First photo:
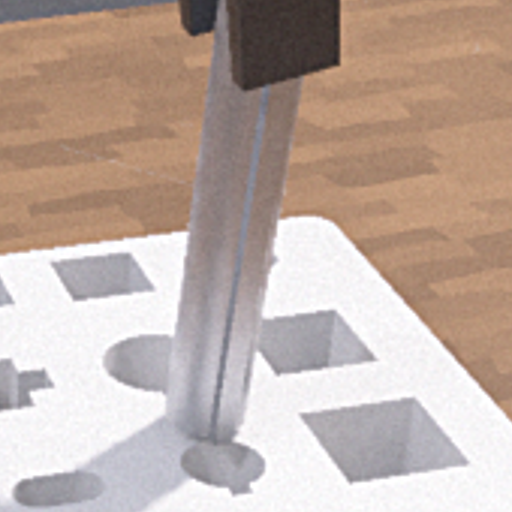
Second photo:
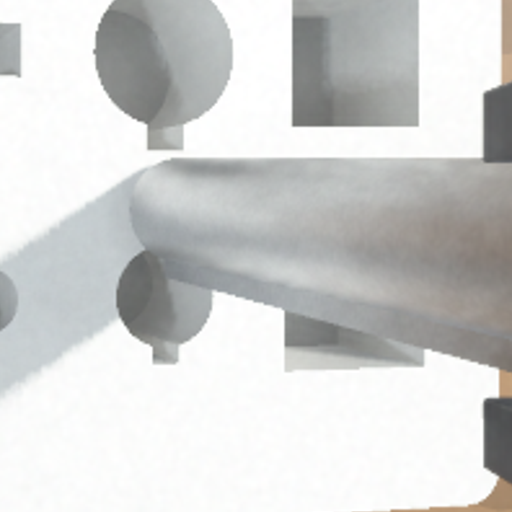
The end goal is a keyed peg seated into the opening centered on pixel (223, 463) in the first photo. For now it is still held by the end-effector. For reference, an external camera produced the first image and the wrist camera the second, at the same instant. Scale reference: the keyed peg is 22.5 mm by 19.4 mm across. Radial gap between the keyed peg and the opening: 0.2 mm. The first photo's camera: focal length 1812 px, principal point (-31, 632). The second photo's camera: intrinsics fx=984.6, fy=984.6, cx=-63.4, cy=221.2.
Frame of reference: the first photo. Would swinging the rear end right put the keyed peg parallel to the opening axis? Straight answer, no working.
no
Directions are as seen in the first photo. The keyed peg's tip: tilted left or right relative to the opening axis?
left
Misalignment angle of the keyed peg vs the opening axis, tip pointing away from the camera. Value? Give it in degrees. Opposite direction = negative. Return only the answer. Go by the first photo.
1.7
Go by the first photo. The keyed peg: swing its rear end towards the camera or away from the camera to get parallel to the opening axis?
away
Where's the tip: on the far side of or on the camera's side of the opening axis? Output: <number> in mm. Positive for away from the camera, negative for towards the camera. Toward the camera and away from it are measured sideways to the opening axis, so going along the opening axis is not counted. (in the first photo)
15.8
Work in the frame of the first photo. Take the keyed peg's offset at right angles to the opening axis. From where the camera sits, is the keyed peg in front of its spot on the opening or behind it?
behind
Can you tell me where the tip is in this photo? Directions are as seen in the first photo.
(204, 413)
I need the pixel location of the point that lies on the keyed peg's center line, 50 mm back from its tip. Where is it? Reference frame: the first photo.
(233, 224)
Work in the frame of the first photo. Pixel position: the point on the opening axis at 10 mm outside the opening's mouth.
(227, 427)
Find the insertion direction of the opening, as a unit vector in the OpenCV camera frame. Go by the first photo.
[0.01, 0.77, 0.64]
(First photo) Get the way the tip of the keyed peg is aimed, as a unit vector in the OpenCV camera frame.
[-0.04, 0.75, 0.66]
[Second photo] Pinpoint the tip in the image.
(178, 209)
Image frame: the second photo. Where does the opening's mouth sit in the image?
(165, 296)
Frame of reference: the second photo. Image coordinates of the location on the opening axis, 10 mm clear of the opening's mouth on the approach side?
(187, 301)
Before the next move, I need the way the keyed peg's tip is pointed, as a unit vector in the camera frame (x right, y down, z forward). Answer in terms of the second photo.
[-0.21, -0.06, 0.98]
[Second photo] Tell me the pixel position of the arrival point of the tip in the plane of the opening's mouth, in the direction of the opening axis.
(171, 209)
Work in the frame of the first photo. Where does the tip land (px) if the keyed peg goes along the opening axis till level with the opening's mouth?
(203, 424)
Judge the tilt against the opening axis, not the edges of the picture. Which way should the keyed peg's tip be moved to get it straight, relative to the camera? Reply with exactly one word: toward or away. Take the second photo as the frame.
away
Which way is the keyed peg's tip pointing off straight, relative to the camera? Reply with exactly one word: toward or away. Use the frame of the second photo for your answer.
toward
